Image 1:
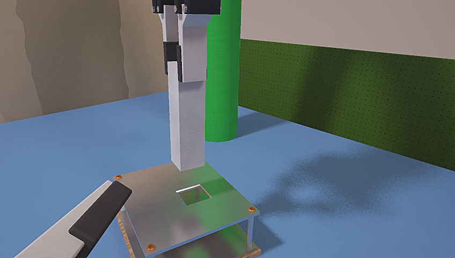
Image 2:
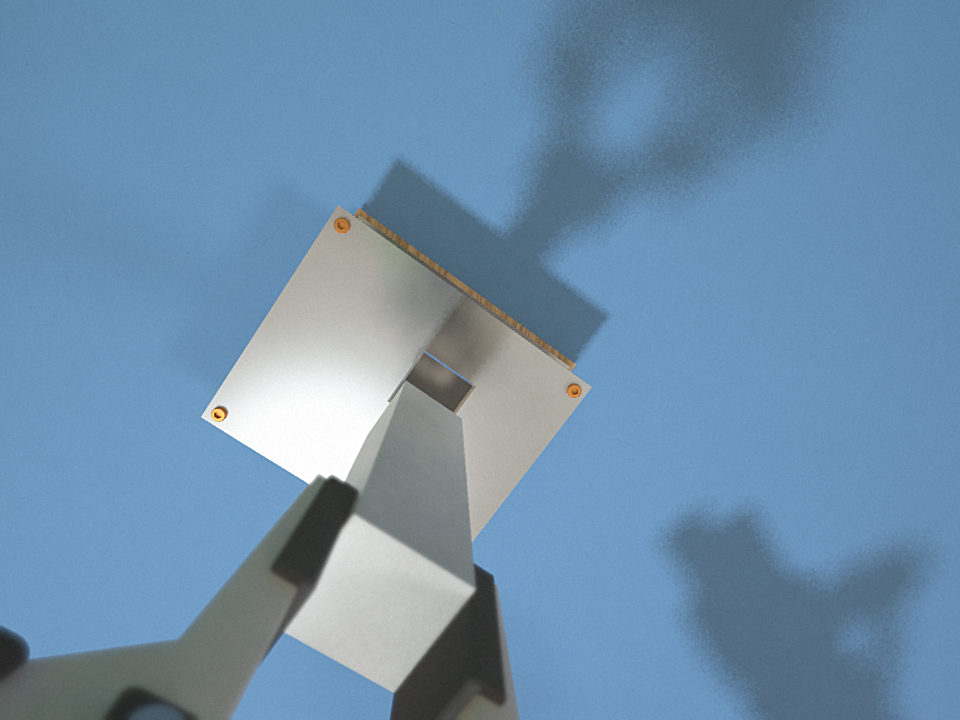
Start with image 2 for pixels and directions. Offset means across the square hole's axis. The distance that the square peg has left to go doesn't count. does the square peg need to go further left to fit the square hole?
no
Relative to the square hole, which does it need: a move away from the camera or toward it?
toward
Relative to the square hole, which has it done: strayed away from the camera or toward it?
away
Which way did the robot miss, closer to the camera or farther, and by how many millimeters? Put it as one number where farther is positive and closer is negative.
+3.3 mm
